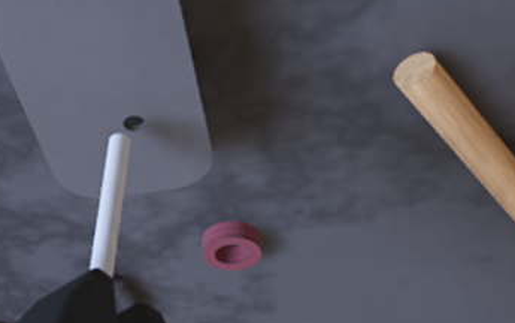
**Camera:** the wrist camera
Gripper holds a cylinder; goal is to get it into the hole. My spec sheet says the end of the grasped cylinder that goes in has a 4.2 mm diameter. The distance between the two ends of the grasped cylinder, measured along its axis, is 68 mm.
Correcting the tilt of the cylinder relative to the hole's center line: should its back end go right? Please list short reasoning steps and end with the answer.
Tip at (120, 140)
30 mm back along its center line: (103, 258)
If it were straight, that would be at (113, 260)
The difference has a component of 10.6 px left
At about 5.47 px/mm, that's 10.6 / 5.47 = 1.9 mm
Its back end leans asin(1.9 / 30) = 4° that way, so its tip points right
Answer: Yes

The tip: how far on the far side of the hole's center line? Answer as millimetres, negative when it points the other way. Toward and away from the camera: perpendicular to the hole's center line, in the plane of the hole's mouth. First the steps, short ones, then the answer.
Tip at (120, 140), hole at (134, 123)
Gap along the axis ≈ 6.6 mm
Pushed straight in, it lands at (121, 117)
Its miss has a component of 5.6 px towards the camera
Scale that way ≈ 3.38 px/mm
Offset = 5.6 / 3.38 = 1.7 mm
Answer: -1.7

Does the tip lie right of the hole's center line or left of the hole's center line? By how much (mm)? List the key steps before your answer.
Tip at (120, 140), hole at (134, 123)
Gap along the axis ≈ 6.6 mm
Pushed straight in, it lands at (121, 117)
Its miss has a component of 13.2 px left
Scale that way ≈ 4.83 px/mm
Offset = 13.2 / 4.83 = 2.7 mm
Answer: Left, 2.7 mm

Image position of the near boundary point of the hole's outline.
(134, 115)

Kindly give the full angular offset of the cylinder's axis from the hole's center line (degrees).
4°
